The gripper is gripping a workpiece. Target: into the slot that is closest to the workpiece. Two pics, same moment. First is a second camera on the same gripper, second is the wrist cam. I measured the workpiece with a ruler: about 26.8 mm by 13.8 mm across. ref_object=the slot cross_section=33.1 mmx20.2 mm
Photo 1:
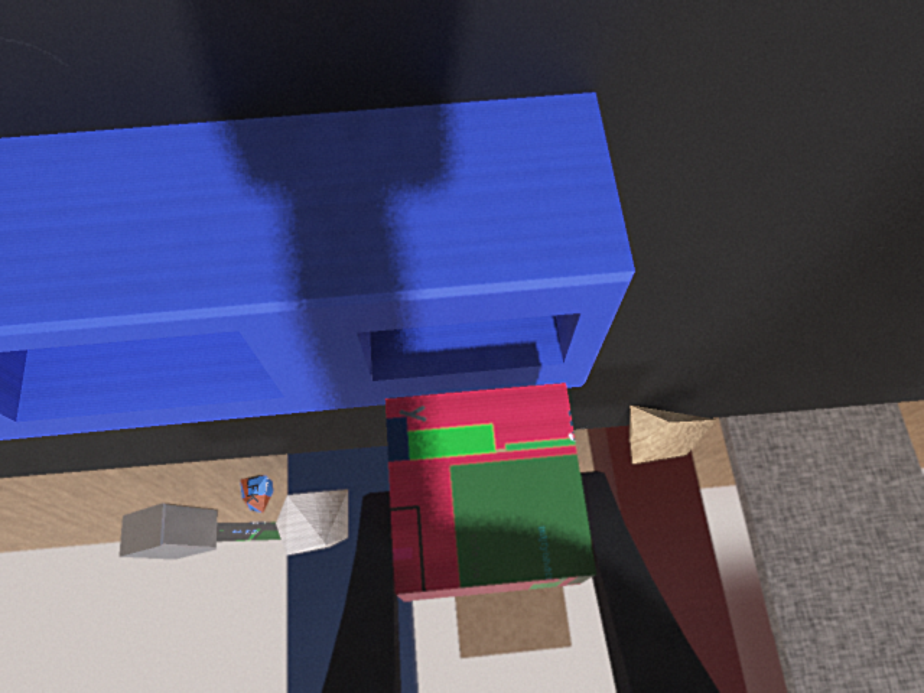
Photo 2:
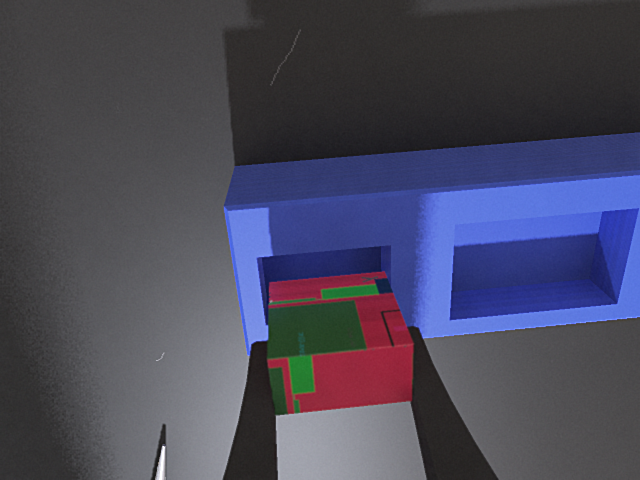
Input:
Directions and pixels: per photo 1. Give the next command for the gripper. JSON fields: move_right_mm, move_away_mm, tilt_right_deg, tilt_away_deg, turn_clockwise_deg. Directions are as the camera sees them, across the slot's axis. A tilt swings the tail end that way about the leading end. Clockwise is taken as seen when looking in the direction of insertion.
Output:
{"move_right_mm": 0.0, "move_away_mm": -1.2, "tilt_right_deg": 0, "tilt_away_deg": 0, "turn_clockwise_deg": 0}
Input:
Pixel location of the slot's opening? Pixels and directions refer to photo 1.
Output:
[468, 349]
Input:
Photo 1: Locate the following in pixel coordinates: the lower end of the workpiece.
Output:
[475, 405]
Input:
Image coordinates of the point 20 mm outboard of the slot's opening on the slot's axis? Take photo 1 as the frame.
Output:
[482, 473]
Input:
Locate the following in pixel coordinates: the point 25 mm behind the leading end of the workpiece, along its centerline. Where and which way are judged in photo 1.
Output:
[492, 571]
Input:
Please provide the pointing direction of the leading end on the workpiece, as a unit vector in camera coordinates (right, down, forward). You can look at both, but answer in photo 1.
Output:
[-0.09, -0.91, 0.40]
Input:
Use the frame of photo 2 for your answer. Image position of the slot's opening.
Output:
[326, 286]
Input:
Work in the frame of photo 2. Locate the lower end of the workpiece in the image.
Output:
[328, 301]
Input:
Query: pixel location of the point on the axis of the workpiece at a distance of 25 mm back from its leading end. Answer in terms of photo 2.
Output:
[341, 372]
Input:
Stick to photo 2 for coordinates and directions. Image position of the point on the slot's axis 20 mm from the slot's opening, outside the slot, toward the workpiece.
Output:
[334, 333]
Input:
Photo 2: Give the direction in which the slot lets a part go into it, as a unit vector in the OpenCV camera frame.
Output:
[-0.07, -0.42, 0.90]
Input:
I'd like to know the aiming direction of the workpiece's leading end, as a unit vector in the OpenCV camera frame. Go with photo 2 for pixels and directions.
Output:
[-0.08, -0.42, 0.90]
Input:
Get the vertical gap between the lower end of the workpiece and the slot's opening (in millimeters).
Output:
9.0 mm
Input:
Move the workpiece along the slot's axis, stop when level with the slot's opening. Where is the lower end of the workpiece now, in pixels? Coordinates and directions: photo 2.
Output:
[325, 282]
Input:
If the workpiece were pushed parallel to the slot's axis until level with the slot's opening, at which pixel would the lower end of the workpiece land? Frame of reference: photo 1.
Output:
[469, 352]
